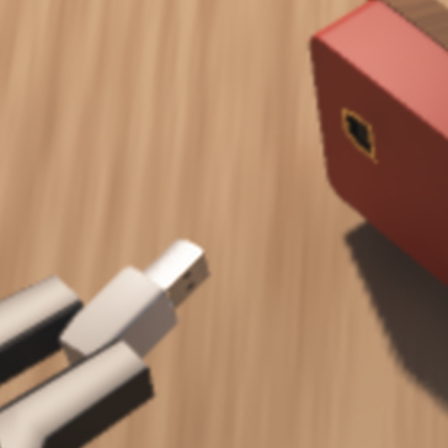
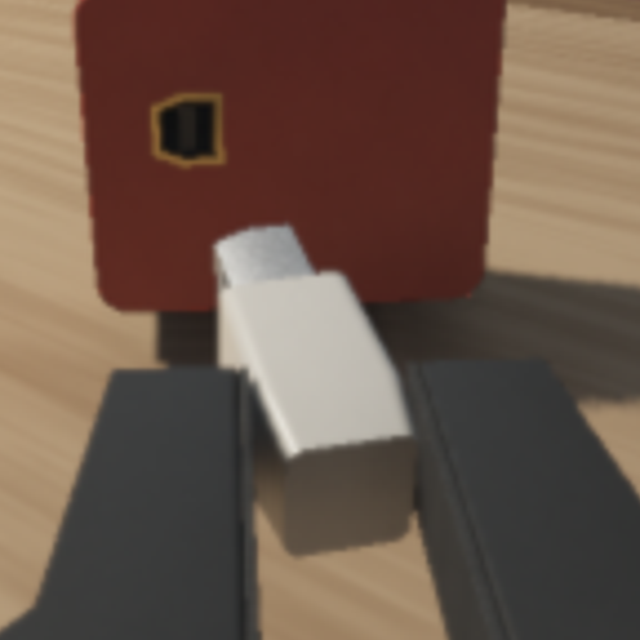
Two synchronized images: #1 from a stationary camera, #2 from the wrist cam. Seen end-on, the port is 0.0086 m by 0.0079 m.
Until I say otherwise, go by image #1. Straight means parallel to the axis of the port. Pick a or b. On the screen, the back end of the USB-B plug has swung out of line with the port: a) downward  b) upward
a

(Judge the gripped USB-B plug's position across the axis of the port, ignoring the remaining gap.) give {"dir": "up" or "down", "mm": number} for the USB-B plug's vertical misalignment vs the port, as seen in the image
{"dir": "down", "mm": 3.0}

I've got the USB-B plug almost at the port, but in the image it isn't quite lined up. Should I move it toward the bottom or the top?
top

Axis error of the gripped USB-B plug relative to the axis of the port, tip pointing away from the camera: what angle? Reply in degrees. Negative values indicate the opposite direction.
1

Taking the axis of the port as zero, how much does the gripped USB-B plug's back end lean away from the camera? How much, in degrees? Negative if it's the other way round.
-1

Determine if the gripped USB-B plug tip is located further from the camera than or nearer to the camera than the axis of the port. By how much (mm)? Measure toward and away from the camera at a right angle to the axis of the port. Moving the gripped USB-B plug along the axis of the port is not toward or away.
6.2 mm nearer

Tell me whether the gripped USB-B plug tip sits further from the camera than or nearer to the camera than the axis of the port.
nearer

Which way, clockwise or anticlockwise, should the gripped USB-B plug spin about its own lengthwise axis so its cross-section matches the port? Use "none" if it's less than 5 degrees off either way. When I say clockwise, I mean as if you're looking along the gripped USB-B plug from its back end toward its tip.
none
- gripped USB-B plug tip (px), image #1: (194, 254)
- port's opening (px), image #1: (358, 132)
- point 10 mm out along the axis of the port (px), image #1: (322, 155)
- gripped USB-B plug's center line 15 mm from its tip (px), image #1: (143, 304)
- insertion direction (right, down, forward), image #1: [0.71, -0.52, 0.48]
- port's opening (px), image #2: (187, 130)
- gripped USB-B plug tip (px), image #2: (252, 263)
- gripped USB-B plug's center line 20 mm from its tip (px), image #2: (305, 389)
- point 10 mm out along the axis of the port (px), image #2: (188, 155)
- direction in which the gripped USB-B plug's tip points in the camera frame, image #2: [-0.18, -0.50, 0.85]
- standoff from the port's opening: 48.0 mm
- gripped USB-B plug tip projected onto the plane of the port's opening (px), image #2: (231, 108)
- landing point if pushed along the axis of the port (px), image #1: (376, 137)
